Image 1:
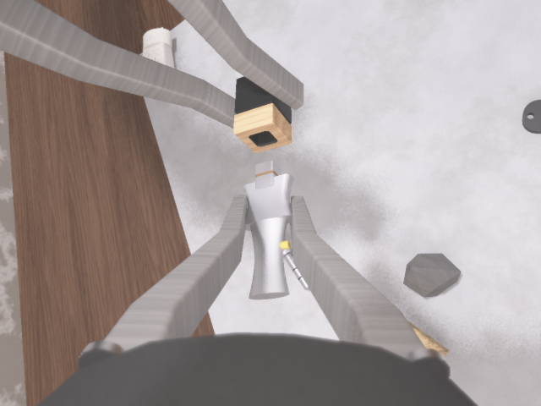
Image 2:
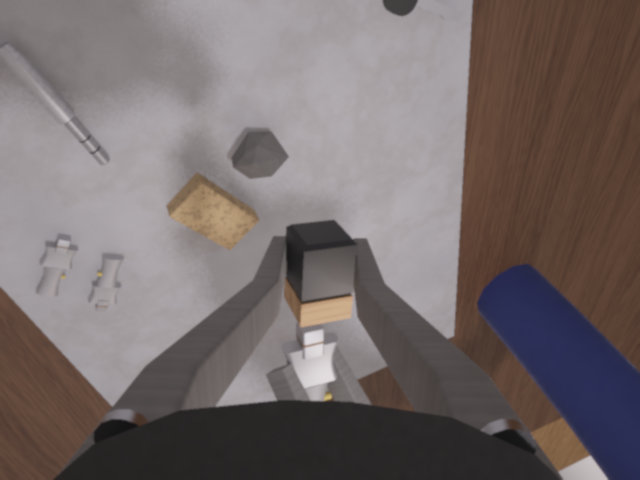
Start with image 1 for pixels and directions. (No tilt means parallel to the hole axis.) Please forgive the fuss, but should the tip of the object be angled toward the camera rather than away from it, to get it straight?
Yes
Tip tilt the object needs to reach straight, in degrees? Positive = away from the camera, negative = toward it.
-3.2°
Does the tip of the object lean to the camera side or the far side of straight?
It leans to the far side, by 3.2°.
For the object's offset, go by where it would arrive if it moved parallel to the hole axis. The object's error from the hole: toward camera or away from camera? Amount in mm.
Away from camera, 3.5 mm.
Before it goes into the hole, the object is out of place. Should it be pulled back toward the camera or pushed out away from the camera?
Pulled back
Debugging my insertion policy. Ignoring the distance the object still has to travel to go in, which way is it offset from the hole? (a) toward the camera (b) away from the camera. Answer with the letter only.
b
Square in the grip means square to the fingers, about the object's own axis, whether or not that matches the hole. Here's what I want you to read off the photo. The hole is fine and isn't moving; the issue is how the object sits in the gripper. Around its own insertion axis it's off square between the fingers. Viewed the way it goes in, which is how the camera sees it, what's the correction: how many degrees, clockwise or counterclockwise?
28.3 degrees clockwise
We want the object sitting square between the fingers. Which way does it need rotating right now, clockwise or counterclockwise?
It needs rotating clockwise, by 28.3°.
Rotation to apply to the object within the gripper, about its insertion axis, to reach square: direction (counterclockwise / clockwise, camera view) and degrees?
clockwise, 28.3°
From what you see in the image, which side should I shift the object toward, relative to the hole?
The left
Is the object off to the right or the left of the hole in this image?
The right
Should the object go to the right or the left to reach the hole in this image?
The left
